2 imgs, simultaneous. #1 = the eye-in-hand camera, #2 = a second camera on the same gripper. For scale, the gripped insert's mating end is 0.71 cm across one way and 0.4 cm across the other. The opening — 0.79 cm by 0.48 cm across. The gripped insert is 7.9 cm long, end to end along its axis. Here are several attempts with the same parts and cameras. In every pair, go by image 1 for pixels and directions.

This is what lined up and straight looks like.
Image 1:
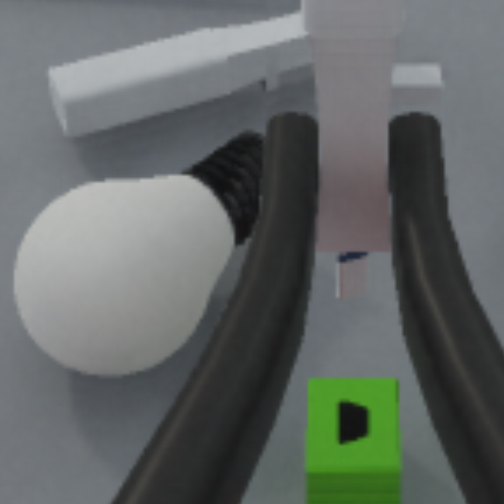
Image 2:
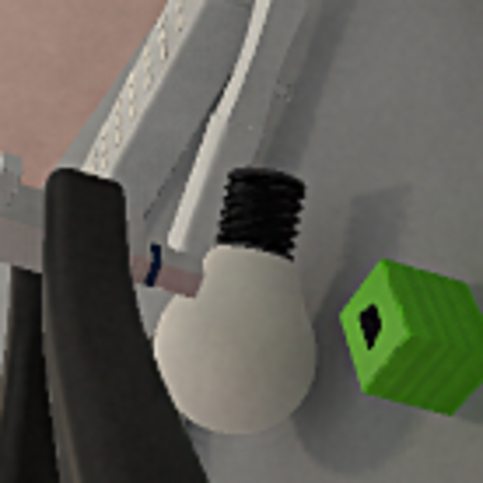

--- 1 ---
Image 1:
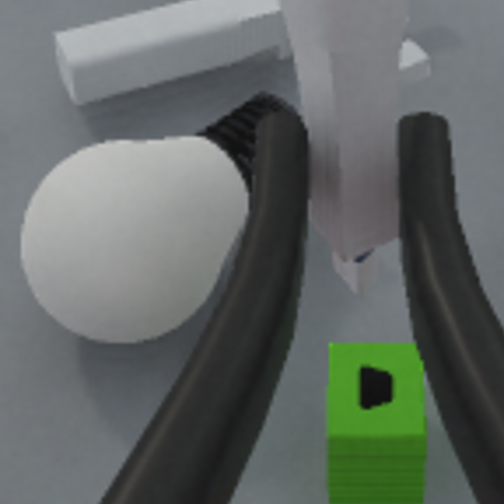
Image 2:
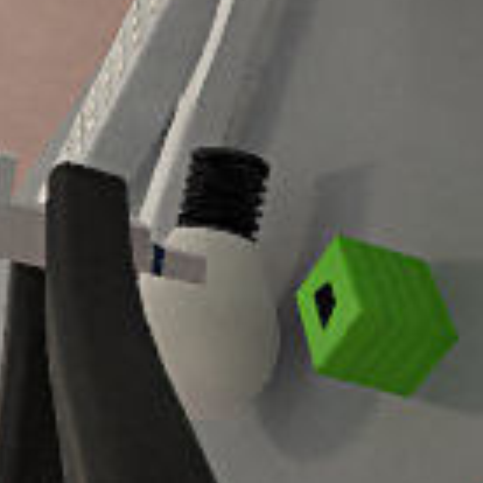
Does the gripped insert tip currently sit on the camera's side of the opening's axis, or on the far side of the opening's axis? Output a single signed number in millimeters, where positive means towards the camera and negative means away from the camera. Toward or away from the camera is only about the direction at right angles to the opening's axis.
-3

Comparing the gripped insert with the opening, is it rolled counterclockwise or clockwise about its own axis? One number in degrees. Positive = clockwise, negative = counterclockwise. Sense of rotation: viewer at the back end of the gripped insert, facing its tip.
-31
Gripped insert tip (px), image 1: (358, 276)
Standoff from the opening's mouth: 19 mm

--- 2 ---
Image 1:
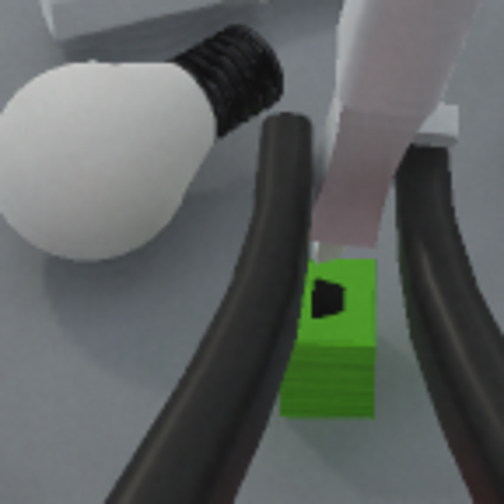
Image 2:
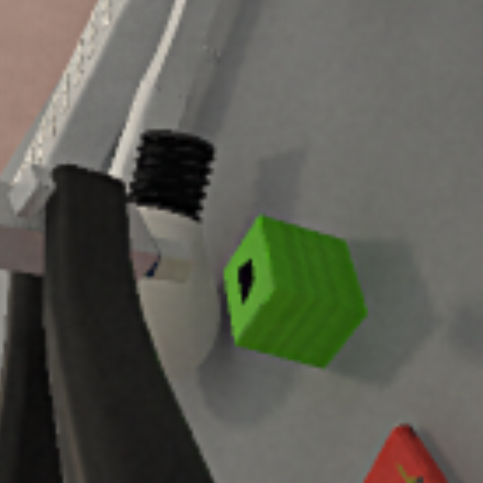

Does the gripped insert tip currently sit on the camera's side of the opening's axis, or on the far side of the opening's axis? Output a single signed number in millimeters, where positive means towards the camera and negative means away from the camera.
0

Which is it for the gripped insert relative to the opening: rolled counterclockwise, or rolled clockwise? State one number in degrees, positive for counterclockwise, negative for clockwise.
1
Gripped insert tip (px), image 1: (327, 242)
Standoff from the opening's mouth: 11 mm

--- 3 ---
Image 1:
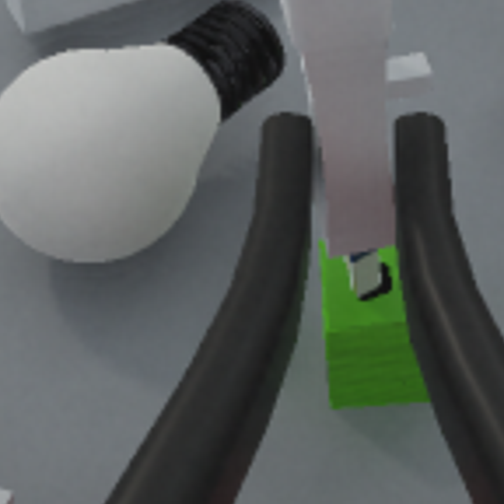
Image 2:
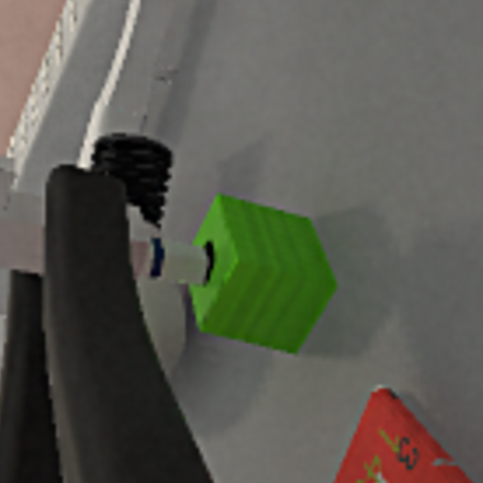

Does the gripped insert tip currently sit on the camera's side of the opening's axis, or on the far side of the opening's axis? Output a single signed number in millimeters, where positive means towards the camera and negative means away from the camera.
0

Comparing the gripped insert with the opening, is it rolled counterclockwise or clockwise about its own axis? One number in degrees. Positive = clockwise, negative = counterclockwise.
-7
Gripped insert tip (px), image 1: (364, 275)
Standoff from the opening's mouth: 0 mm

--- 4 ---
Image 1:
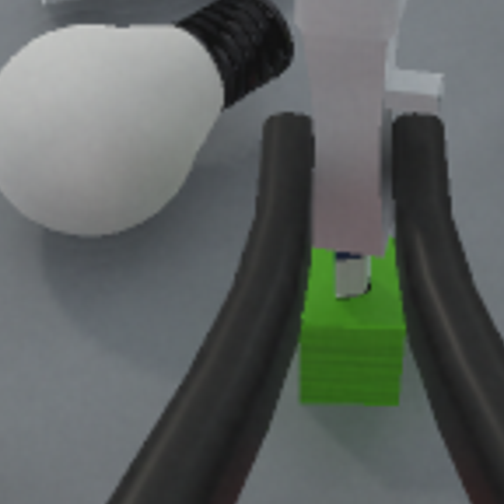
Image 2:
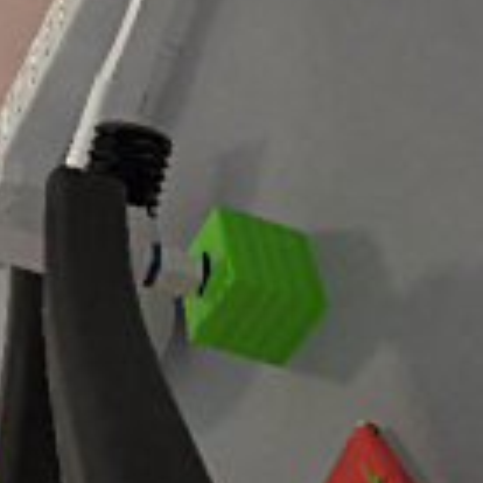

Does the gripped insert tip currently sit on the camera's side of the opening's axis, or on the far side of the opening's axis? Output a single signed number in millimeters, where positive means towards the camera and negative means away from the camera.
1

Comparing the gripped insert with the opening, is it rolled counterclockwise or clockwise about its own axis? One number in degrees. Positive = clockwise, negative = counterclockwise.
11
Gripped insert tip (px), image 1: (354, 280)
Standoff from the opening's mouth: 1 mm
